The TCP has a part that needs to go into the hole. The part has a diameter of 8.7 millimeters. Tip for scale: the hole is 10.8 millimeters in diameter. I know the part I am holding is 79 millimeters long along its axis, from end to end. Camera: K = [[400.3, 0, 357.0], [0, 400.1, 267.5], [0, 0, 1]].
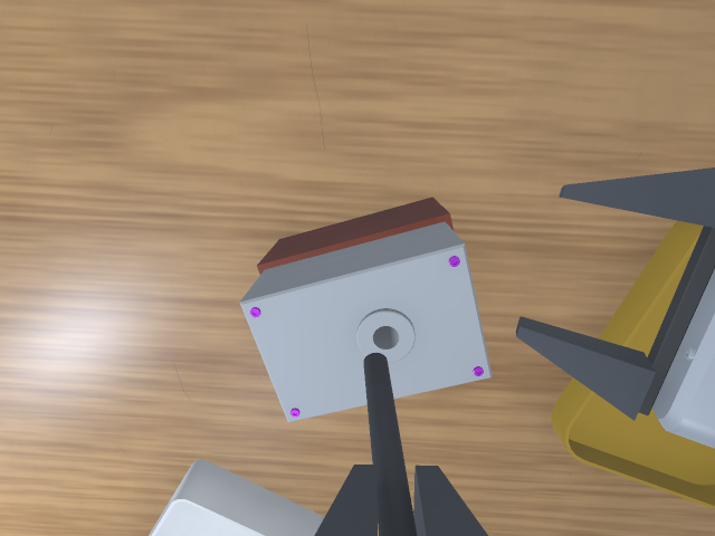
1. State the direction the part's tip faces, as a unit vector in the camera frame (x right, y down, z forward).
[-0.05, -0.46, 0.89]
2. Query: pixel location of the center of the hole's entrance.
(386, 337)
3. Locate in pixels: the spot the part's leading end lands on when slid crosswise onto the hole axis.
(388, 363)
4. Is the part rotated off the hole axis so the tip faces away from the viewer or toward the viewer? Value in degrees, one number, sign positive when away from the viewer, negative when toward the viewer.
-10
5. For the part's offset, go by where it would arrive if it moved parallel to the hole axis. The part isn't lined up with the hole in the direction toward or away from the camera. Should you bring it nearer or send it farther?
Farther
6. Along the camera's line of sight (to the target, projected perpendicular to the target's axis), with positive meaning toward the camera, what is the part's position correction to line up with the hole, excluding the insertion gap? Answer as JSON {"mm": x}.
{"mm": -2}
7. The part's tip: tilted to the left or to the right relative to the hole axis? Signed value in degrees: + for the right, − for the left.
-4
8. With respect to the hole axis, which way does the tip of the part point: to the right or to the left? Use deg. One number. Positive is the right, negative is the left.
-4
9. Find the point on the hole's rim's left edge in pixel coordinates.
(372, 338)
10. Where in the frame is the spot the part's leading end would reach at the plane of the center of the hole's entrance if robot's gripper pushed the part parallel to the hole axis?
(374, 335)
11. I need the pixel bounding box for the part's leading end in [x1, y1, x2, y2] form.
[365, 352, 384, 367]
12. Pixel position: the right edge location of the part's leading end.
(384, 359)
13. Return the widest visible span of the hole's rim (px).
26
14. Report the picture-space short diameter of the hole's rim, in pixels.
23
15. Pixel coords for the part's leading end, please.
(375, 360)
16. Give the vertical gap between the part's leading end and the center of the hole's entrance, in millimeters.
19
